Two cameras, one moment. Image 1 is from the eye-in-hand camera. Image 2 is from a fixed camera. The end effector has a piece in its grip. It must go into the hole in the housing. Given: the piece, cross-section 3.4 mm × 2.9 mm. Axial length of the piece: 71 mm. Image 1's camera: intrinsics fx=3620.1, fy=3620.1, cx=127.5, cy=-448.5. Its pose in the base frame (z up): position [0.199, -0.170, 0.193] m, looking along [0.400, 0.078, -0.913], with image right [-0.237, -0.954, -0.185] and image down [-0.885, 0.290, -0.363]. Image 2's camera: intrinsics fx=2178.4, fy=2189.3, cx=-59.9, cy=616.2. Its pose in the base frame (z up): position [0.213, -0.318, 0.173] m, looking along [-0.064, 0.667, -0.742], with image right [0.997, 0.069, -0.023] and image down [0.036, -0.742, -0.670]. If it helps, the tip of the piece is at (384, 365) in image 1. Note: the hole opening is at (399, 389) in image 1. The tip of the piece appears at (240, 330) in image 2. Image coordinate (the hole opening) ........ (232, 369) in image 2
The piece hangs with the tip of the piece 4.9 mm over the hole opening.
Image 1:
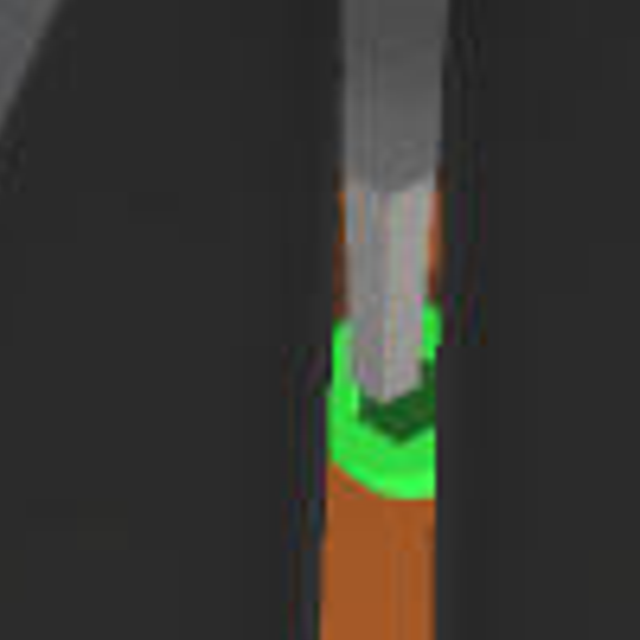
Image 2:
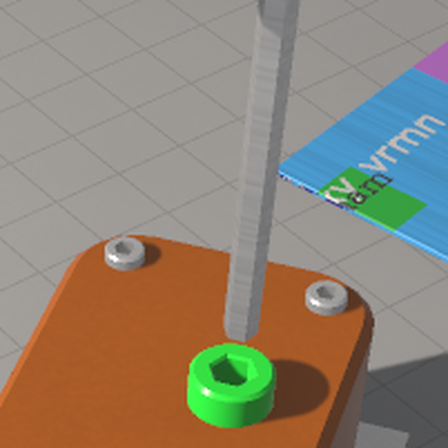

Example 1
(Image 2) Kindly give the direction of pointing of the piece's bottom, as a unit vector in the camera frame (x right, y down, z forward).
[0.03, 0.57, 0.82]
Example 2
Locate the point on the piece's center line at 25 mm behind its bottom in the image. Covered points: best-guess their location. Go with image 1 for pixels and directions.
(388, 233)
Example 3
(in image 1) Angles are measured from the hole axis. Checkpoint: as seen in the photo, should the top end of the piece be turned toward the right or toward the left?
left
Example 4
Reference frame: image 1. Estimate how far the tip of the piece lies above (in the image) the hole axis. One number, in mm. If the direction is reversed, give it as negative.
0.3
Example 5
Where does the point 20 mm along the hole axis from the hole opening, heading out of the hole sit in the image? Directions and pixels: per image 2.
(250, 201)
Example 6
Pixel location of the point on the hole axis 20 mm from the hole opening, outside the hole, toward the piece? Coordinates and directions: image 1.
(339, 311)
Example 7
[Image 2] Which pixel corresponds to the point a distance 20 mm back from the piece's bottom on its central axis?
(258, 175)
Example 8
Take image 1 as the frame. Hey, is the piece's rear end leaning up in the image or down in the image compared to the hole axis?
Up
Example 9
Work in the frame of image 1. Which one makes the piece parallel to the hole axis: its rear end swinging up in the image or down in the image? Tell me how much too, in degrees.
1.7° down
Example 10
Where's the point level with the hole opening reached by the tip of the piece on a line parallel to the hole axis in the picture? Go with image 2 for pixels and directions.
(236, 370)
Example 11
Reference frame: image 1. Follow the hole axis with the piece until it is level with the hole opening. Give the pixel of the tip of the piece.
(397, 382)
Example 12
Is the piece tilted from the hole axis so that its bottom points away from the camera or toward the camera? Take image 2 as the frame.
Away
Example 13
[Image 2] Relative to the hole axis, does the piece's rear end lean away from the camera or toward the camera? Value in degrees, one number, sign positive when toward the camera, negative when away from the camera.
7.4
